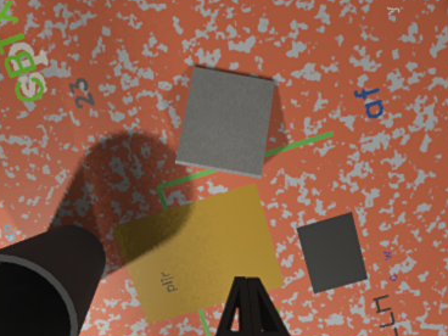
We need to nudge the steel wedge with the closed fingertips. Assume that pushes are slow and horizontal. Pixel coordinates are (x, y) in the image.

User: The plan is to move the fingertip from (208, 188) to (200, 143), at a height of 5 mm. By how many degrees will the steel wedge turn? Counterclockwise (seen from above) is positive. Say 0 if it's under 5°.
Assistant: -17
